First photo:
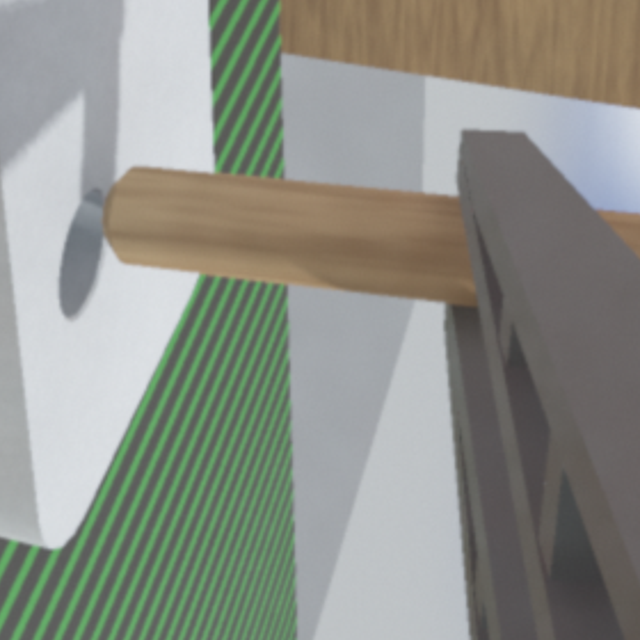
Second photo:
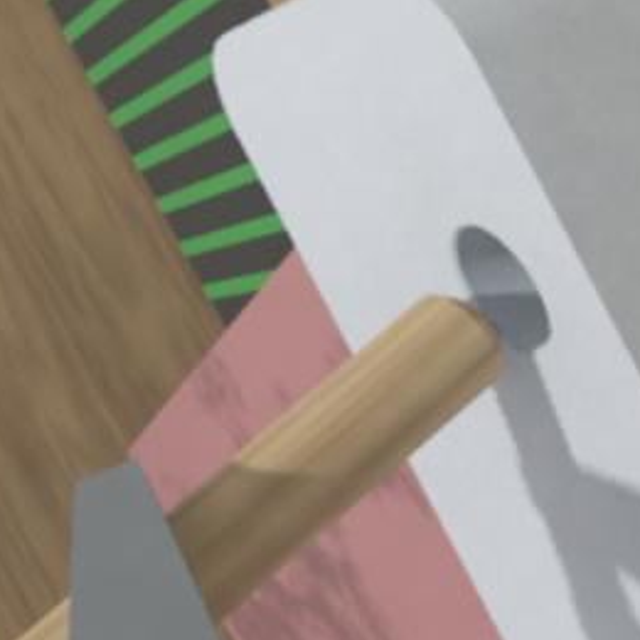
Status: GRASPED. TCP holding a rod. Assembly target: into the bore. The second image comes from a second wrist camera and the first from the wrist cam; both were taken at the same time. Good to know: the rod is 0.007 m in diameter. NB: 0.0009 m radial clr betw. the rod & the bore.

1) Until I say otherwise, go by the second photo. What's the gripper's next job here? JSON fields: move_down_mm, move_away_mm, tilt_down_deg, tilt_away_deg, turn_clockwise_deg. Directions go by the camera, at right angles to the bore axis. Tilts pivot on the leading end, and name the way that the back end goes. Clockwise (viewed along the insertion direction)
{"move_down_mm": -1.2, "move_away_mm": -3.1, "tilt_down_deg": -9, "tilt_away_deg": 2, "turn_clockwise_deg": 0}
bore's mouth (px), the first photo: [84, 254]
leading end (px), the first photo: [116, 213]
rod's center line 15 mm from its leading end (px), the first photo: [314, 234]
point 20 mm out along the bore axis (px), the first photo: [359, 308]
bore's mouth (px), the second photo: [499, 289]
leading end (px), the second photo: [473, 326]
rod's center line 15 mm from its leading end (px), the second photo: [305, 470]
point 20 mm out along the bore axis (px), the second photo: [236, 444]
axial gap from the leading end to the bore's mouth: 1.5 mm
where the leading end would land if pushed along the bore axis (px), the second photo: [491, 315]
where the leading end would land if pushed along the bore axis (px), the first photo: [97, 209]
